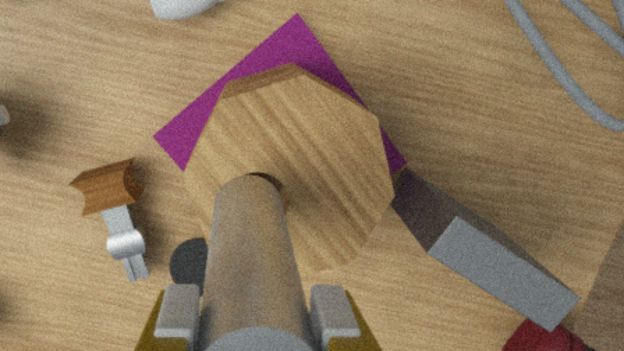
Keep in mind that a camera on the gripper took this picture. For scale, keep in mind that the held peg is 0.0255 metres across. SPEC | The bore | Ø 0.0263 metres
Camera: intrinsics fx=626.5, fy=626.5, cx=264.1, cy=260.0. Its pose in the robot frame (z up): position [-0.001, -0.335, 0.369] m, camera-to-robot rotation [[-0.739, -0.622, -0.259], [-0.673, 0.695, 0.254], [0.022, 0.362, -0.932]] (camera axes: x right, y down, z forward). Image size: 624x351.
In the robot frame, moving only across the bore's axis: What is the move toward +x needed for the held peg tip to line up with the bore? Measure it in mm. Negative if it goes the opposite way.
-6.2
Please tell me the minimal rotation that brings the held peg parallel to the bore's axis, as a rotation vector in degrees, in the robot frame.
[-1, 1, 0]
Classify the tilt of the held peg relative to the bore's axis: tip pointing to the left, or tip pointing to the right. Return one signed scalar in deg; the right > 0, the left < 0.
-1
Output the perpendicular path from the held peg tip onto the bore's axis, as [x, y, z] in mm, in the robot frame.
[-6.2, 1.5, 0.0]
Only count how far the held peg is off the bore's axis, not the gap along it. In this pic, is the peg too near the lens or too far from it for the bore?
Too near
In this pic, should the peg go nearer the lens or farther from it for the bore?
Farther
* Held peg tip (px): (248, 208)
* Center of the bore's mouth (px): (257, 203)
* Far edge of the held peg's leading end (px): (248, 240)
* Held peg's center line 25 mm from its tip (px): (249, 229)
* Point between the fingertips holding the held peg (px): (254, 328)
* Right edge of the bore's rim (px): (288, 202)
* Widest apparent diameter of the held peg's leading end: 68 px
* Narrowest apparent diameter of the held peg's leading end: 65 px
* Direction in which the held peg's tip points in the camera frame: [-0.04, -0.36, 0.93]
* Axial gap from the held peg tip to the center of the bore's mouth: 25.0 mm
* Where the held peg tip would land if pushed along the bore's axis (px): (248, 191)
